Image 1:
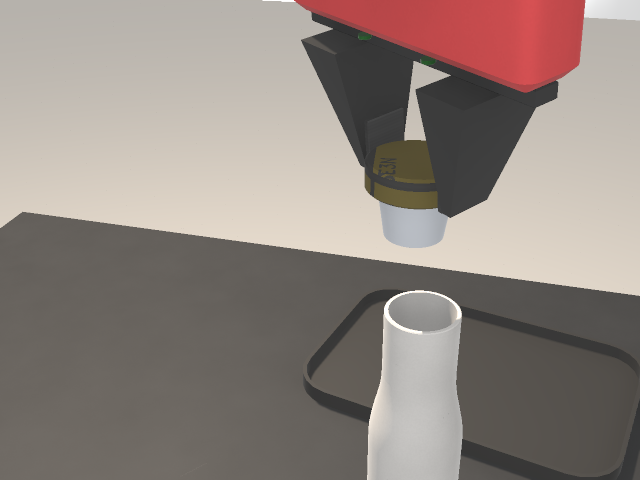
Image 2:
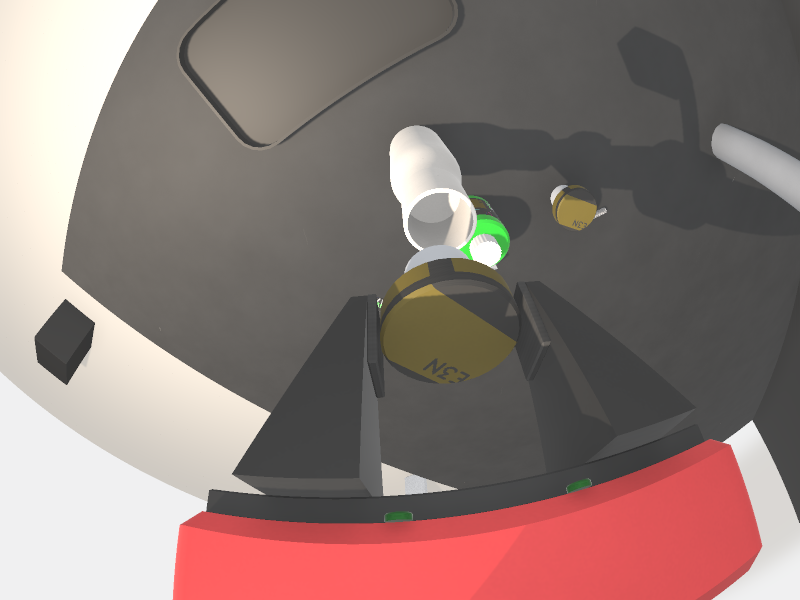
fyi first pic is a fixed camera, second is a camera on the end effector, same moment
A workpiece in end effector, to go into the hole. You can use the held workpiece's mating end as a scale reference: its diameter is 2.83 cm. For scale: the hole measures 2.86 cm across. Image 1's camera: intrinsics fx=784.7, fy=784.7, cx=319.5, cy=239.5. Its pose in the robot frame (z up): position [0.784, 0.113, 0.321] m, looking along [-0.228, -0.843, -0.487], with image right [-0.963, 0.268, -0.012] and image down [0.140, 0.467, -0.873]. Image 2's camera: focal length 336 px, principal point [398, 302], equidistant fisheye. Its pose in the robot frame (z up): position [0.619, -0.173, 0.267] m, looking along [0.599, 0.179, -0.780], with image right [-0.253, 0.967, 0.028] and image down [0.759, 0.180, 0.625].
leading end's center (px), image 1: [413, 233]
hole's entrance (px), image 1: [422, 311]
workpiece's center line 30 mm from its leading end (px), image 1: [417, 163]
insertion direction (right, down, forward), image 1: [0.01, 0.87, 0.49]
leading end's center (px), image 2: [438, 275]
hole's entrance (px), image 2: [440, 223]
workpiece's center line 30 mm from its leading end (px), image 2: [451, 336]
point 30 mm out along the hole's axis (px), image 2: [452, 259]
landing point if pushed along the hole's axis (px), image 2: [428, 229]
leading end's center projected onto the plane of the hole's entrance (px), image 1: [409, 307]

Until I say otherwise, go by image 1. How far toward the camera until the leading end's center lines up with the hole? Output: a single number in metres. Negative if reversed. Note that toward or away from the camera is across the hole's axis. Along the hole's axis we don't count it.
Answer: 0.0023

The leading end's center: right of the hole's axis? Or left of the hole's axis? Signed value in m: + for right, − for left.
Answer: -0.0056

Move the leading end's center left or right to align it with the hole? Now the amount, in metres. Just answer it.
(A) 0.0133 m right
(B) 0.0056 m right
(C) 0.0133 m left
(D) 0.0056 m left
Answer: B

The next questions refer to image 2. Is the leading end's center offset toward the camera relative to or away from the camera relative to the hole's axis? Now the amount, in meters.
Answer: away, 0.0013 m

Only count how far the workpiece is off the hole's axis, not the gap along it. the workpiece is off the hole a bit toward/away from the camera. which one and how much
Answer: away, 1.3 mm
